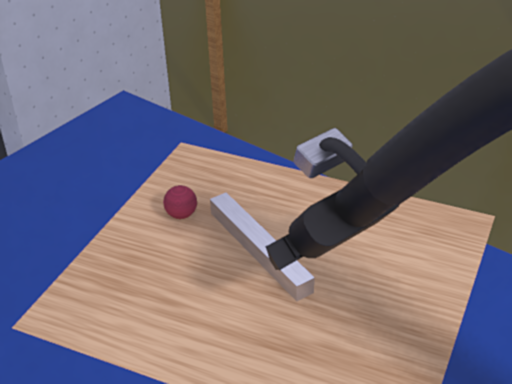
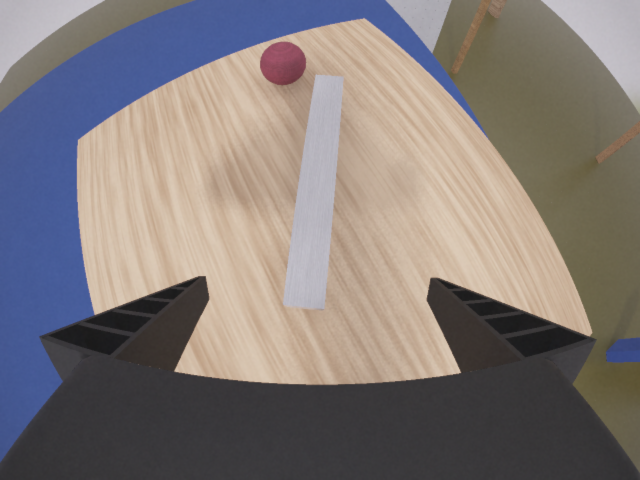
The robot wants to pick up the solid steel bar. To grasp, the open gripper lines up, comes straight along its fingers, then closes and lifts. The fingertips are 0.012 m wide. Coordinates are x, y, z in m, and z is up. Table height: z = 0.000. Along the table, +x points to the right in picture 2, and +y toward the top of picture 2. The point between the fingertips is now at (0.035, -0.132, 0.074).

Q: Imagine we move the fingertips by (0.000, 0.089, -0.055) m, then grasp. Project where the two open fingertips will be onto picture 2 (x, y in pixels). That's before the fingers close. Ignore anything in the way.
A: (250, 173) and (386, 174)

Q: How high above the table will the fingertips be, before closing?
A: 0.019 m

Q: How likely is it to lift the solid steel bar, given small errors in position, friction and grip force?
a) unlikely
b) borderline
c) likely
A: c
